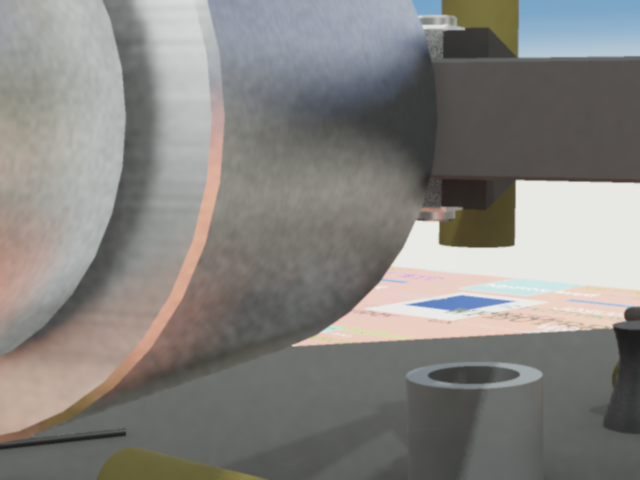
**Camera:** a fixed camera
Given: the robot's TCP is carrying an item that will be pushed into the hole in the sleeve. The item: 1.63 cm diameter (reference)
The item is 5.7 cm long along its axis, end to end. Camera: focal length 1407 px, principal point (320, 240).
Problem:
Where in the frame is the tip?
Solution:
(476, 244)

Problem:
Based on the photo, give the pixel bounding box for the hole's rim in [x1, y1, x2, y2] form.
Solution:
[427, 365, 520, 384]

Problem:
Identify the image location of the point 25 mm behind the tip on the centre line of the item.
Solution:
(478, 127)

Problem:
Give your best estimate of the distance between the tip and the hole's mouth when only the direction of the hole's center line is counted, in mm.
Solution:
28.1

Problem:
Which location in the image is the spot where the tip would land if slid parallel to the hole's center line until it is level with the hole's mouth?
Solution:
(479, 373)

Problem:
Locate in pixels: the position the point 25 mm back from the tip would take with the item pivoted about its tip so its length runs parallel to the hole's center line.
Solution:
(474, 127)

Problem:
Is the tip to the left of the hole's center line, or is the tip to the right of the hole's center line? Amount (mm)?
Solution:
1.3 mm right

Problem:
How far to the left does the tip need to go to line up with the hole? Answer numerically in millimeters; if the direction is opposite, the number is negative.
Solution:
1.3

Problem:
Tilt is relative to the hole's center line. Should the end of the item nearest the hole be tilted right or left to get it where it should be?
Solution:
right

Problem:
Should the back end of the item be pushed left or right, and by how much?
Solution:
Left, 2°
